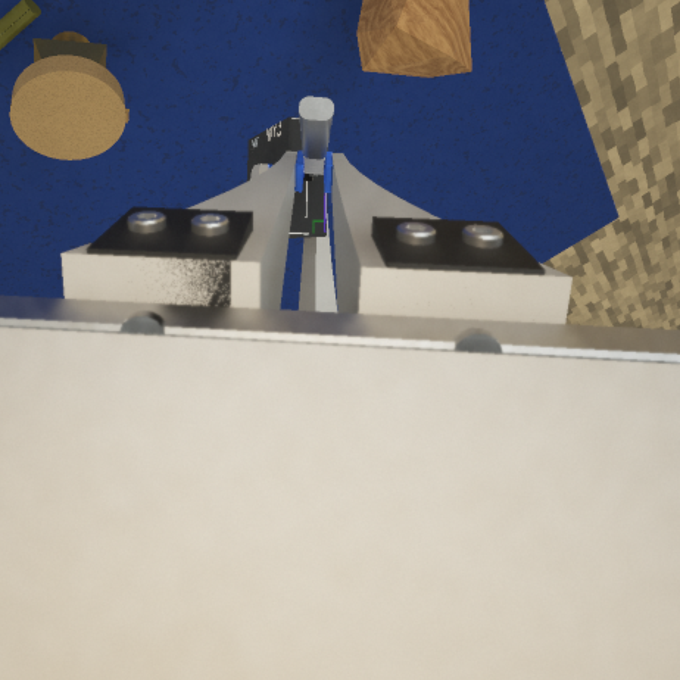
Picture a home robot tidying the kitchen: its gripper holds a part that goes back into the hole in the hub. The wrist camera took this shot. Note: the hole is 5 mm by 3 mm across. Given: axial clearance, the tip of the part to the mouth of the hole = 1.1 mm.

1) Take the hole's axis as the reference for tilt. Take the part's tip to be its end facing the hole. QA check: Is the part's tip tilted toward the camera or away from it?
The tip is tilted 21° away from the camera.
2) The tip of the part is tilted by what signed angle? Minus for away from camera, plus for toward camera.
-21°
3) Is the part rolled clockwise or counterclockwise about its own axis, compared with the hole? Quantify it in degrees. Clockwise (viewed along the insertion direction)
Unclear from this view: probably between 30° clockwise and 0°. I'd look again from closer, or from another side.
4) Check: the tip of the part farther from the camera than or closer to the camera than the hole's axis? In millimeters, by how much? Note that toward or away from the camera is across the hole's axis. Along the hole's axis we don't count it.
2.2 mm farther
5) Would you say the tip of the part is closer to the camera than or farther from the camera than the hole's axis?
farther
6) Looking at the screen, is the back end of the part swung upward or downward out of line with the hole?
upward
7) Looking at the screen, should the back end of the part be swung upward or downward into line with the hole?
downward
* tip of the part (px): (314,172)
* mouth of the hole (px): (307,176)
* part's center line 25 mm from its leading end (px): (314,149)
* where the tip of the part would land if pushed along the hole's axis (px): (312,172)
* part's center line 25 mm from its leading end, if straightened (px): (349,161)
